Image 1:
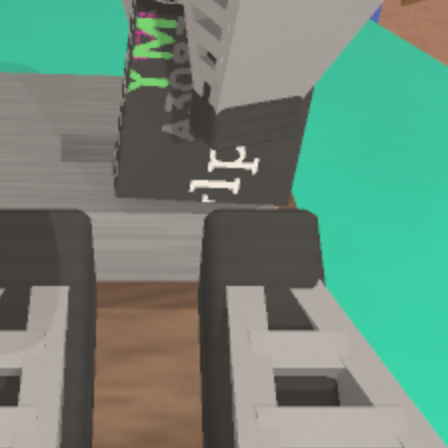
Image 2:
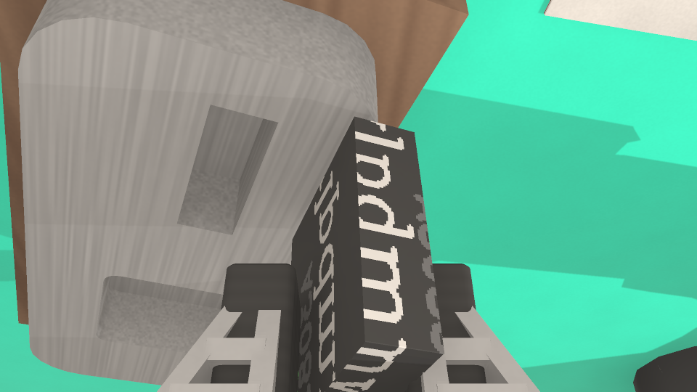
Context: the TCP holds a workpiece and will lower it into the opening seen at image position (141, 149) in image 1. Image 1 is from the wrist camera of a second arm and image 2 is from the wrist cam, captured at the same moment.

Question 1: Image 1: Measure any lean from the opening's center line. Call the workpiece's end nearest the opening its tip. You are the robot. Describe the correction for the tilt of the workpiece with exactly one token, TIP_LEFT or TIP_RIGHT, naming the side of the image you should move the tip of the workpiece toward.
TIP_RIGHT
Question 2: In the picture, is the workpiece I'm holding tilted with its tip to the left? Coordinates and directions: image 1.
Yes
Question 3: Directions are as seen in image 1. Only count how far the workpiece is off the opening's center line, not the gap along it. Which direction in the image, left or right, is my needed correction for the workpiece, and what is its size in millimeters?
Left, 10.7 mm
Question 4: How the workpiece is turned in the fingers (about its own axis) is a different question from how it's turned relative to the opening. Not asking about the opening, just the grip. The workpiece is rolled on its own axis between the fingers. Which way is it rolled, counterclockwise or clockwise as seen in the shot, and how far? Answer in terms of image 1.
Clockwise, 20°
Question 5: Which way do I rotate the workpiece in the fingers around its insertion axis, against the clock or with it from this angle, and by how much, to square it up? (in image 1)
Against the clock, 20°
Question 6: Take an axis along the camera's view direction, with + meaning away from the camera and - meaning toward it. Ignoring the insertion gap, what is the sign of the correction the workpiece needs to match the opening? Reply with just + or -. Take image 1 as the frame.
+
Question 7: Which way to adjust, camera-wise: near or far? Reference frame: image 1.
Far.
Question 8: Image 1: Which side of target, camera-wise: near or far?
Near.
